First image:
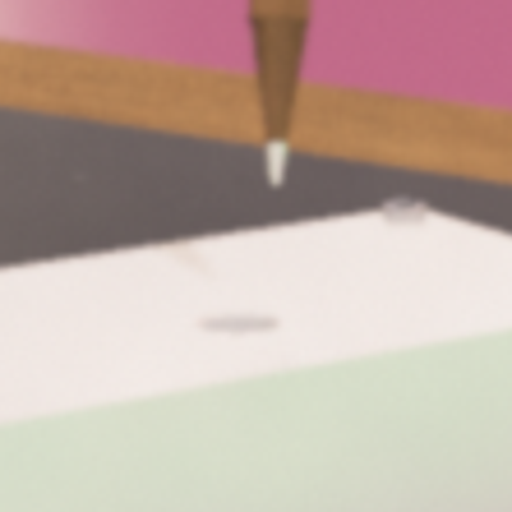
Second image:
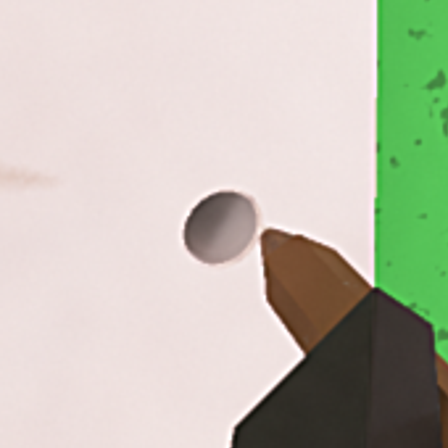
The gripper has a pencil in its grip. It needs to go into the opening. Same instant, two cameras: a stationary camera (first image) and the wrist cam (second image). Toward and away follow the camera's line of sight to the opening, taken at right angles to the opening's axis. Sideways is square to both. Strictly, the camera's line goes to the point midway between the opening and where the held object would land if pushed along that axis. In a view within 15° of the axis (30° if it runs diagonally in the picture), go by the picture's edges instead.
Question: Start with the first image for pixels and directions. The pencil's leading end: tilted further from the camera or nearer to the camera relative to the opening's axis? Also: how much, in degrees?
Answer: 17° nearer

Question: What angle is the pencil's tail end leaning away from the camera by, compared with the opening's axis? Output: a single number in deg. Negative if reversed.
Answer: +17

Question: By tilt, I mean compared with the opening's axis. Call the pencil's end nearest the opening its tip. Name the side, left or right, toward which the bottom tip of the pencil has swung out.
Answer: left

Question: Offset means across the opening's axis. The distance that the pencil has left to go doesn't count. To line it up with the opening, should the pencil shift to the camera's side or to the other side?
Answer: the camera's side

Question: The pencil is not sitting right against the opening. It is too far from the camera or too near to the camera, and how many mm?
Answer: Too far from the camera, by 5.3 mm.

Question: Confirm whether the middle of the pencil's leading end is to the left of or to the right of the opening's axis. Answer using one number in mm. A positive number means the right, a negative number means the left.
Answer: +4.7

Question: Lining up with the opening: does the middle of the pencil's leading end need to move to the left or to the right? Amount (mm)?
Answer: 4.7 mm left

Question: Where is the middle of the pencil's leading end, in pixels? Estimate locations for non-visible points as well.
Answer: [275, 183]

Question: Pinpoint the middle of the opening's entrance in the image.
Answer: [237, 322]

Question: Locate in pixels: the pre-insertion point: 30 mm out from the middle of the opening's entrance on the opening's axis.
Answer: [233, 66]

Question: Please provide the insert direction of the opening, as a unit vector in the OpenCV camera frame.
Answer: [-0.02, 0.92, 0.40]

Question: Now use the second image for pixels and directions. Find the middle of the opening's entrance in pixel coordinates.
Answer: [222, 229]

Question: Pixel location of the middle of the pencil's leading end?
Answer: [262, 228]

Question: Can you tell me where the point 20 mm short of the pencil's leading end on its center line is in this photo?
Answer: [303, 277]

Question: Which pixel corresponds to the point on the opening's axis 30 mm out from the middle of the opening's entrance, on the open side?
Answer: [337, 341]

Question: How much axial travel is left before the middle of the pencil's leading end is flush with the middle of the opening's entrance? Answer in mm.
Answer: 15.4 mm

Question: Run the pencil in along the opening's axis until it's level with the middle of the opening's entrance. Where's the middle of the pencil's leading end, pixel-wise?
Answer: [207, 178]

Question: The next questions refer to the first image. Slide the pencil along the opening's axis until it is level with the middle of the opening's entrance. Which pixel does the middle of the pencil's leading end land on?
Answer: [276, 310]

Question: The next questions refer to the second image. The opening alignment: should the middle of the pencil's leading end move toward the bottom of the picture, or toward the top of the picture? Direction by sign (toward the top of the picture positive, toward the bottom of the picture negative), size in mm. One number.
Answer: -3.1

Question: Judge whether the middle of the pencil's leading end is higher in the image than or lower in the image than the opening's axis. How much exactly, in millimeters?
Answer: 3.1 mm higher

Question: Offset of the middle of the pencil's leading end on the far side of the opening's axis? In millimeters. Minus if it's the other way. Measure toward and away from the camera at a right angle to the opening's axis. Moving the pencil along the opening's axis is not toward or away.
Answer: -6.4

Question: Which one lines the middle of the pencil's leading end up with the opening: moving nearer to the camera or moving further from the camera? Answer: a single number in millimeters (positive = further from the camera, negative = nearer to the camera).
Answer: +6.4
